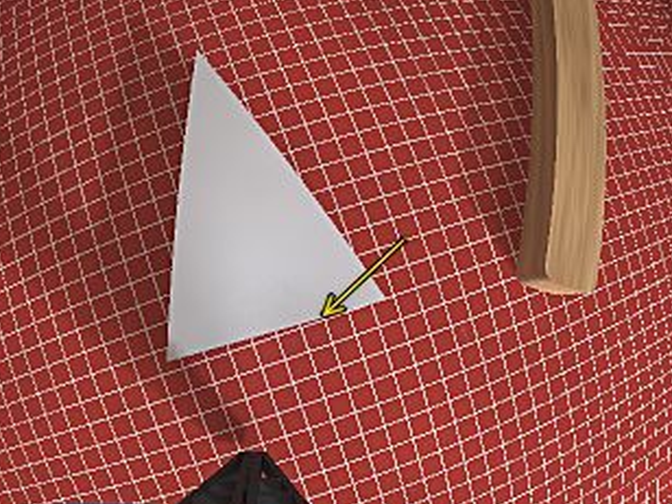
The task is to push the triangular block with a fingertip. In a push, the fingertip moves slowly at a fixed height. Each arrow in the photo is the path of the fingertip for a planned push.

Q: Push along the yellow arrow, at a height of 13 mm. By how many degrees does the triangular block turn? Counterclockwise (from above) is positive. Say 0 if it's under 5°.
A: -25
